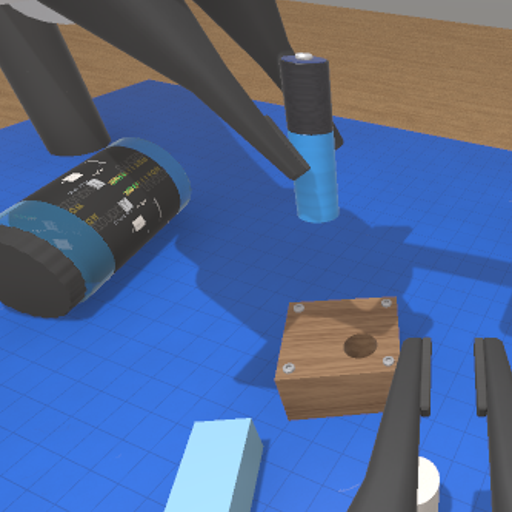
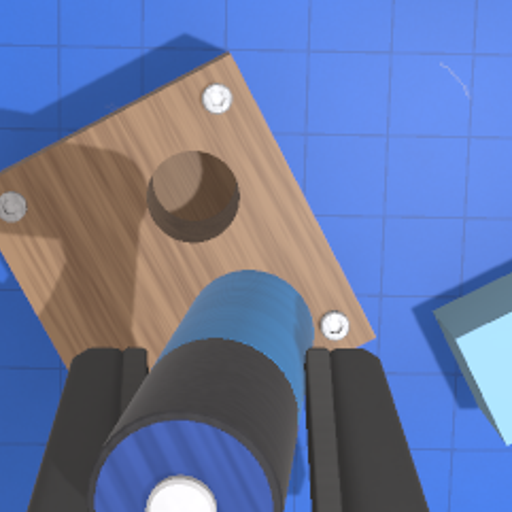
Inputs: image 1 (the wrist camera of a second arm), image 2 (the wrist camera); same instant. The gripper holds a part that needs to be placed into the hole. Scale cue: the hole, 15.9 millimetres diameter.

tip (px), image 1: [318, 214]
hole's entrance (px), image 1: [360, 345]
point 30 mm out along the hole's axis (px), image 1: [353, 298]
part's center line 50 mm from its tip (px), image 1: [304, 58]
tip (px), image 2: [250, 331]
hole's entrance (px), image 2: [193, 197]
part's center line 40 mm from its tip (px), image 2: [201, 457]
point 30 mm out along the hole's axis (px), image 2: [191, 224]
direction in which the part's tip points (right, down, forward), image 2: [0.12, -0.18, 0.98]
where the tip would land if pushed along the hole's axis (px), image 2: [234, 227]
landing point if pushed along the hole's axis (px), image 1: [342, 352]

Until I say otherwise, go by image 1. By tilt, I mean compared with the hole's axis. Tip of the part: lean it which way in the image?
Right

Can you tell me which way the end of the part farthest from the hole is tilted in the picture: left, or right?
Right

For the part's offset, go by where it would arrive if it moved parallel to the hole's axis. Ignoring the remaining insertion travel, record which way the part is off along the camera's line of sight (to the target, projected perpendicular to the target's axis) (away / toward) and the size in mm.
Toward, 2.6 mm

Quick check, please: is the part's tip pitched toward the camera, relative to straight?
Yes

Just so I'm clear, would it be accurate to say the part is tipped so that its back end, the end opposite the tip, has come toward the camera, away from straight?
No

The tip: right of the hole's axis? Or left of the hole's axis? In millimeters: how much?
left, 8.4 mm

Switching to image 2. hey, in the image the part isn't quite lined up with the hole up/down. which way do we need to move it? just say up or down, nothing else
up

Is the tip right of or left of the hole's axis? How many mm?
right, 7.0 mm

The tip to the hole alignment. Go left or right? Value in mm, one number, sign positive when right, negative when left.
-7.0

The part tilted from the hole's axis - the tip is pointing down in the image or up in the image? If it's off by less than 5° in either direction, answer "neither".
neither
